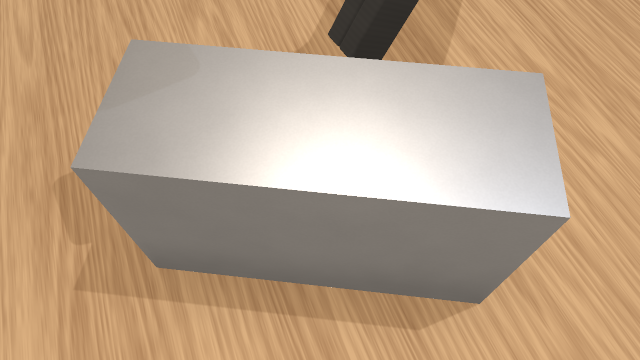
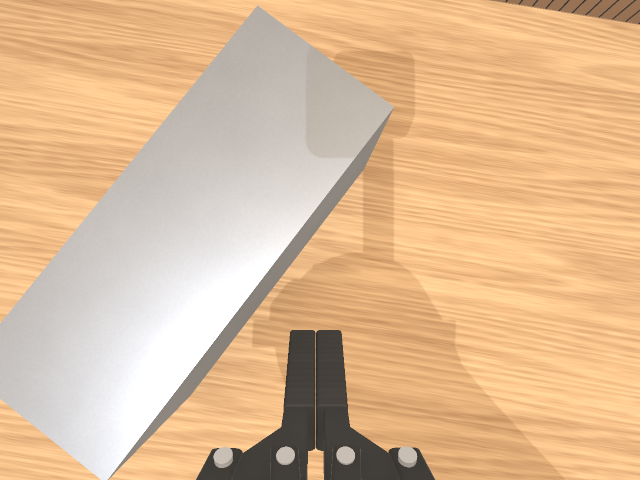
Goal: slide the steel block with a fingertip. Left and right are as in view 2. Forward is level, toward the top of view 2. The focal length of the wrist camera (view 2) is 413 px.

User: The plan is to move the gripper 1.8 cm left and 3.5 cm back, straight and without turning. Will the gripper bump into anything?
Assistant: No

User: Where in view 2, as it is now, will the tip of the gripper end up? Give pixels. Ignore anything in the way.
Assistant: (265, 450)

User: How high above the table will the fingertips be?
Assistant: 6.2 cm

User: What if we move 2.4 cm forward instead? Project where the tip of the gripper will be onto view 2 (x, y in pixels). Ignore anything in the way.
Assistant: (315, 283)

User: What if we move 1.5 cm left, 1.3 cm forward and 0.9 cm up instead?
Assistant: (271, 318)

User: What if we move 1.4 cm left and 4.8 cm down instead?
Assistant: (285, 330)

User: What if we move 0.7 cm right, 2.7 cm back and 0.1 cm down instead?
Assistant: (335, 425)
